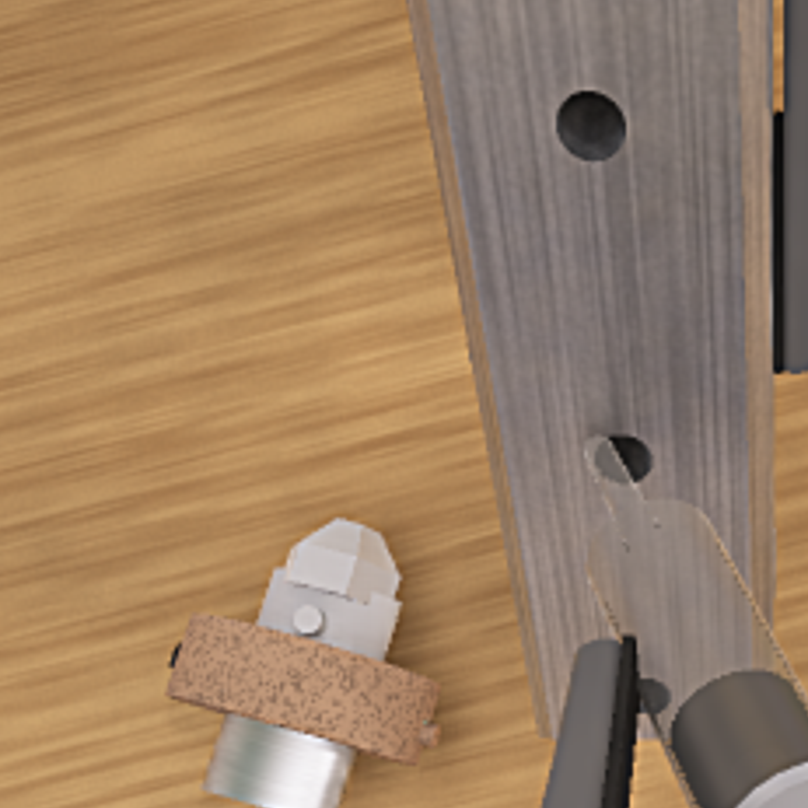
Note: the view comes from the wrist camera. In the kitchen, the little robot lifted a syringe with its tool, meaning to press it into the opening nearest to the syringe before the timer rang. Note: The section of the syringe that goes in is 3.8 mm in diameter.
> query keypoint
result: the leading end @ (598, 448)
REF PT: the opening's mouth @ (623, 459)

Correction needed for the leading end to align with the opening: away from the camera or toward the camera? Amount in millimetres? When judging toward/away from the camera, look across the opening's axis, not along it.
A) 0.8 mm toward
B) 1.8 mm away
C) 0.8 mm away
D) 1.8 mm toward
B
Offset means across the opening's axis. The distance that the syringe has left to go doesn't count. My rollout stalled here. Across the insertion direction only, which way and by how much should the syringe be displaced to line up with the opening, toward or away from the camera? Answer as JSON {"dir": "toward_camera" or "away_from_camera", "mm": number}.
{"dir": "away_from_camera", "mm": 1.8}
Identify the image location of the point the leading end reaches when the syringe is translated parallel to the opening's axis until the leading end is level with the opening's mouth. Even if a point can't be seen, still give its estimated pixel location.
(599, 441)
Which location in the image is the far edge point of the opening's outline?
(619, 483)
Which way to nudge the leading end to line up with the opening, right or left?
Right
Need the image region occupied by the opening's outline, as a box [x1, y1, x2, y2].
[594, 435, 652, 483]
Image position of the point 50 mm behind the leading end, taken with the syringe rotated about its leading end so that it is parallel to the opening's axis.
(537, 794)
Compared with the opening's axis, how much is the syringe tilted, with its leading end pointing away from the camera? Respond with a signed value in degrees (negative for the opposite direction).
5
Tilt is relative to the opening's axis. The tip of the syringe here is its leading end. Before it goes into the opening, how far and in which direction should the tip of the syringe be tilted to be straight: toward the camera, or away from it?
5° toward the camera
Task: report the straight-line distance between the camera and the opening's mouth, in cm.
15.6 cm
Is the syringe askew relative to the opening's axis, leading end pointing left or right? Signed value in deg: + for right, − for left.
-20
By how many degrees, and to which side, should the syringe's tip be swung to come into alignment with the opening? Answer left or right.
20 degrees, right
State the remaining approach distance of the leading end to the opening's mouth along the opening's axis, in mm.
1.4 mm
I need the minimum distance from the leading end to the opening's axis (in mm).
3.4 mm
